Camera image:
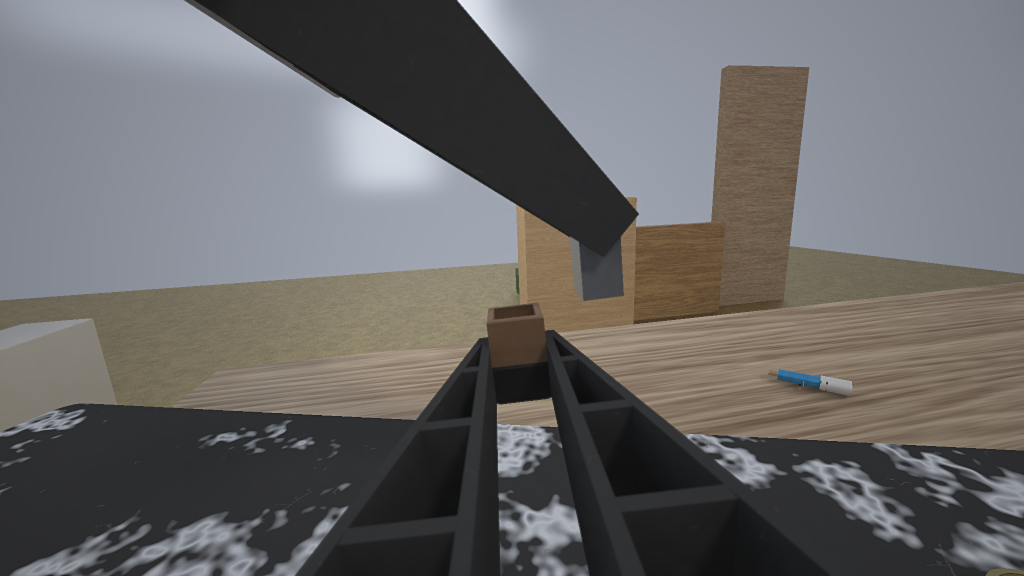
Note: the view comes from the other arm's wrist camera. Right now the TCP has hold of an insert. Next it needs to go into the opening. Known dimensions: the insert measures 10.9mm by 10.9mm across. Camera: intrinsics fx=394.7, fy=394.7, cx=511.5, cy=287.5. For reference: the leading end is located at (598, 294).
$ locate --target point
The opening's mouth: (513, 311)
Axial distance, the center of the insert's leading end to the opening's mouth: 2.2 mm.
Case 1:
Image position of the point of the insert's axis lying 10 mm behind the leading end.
(595, 258)
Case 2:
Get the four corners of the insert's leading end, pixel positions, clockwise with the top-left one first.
(574, 292), (611, 287), (623, 296), (583, 301)
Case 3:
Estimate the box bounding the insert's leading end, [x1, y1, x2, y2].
[574, 287, 623, 301]
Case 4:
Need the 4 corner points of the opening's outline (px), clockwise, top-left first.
(493, 308), (532, 304), (536, 314), (493, 319)
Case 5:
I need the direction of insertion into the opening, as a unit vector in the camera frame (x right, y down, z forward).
[0.11, 0.97, 0.21]
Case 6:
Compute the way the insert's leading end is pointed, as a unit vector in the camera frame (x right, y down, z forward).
[0.11, 0.97, 0.21]
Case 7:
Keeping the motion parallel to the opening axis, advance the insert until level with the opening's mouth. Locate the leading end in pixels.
(598, 301)
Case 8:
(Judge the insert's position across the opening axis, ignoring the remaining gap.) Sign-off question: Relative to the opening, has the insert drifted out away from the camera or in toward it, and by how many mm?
Out away from the camera, 3 mm
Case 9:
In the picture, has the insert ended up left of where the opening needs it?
No
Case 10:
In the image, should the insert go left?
Yes
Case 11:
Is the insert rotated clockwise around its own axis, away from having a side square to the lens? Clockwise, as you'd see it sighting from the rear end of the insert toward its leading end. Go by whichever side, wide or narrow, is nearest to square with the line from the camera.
no
